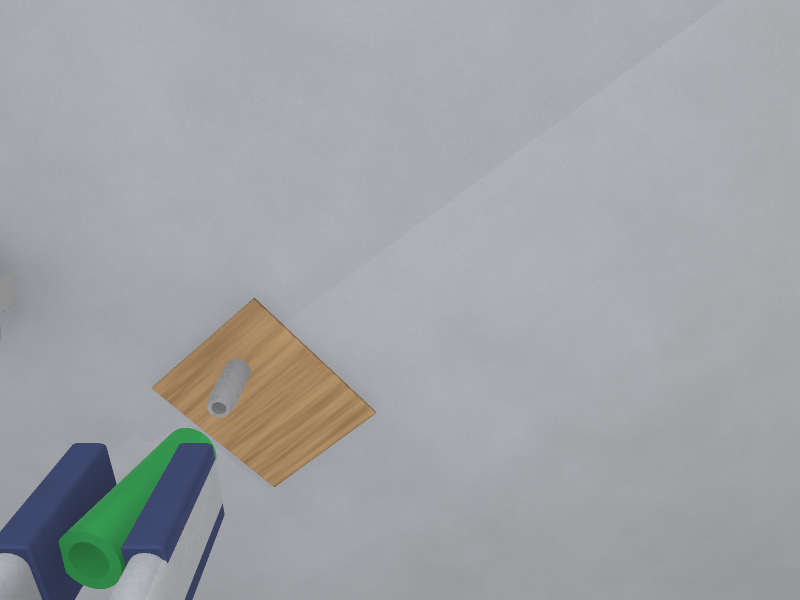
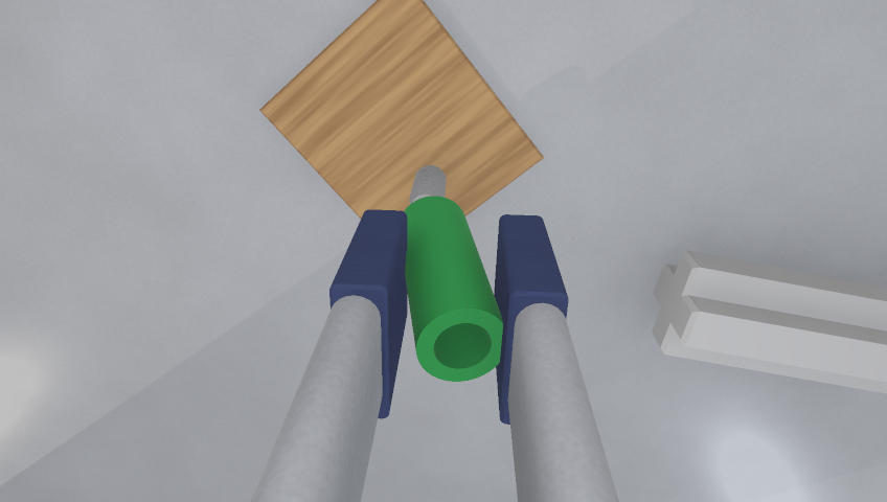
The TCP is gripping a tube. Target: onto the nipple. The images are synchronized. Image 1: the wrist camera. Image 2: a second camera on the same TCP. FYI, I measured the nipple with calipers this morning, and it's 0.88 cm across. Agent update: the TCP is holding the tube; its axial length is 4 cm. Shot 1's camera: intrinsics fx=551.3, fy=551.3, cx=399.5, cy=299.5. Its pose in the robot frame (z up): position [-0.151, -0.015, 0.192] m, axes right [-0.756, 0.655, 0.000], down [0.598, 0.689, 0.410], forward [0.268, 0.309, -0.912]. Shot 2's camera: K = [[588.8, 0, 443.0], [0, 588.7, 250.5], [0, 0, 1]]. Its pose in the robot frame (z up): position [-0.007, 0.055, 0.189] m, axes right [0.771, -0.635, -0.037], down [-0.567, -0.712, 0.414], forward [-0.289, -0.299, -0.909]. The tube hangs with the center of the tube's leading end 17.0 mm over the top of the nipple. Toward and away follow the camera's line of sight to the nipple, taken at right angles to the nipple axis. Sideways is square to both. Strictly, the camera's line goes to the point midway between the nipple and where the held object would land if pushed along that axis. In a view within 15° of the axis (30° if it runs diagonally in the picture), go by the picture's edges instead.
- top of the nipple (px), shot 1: (218, 408)
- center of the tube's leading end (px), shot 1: (191, 450)
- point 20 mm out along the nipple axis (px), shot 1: (196, 452)
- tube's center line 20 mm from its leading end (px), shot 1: (147, 497)
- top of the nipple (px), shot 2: (425, 207)
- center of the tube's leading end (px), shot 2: (432, 226)
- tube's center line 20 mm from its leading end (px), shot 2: (445, 276)
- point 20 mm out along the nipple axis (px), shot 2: (419, 240)
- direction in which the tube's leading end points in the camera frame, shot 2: [-0.14, -0.51, 0.85]
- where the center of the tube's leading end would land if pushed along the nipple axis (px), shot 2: (436, 199)
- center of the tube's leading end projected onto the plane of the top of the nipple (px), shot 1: (211, 413)
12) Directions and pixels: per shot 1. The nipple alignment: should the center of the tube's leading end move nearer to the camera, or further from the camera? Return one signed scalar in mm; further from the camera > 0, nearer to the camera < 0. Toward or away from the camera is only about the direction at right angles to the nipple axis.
-3.1
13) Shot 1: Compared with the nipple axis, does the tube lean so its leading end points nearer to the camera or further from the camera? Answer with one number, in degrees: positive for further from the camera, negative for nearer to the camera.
0
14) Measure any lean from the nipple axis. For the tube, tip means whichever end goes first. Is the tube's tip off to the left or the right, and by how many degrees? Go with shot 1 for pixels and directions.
The right, 12°
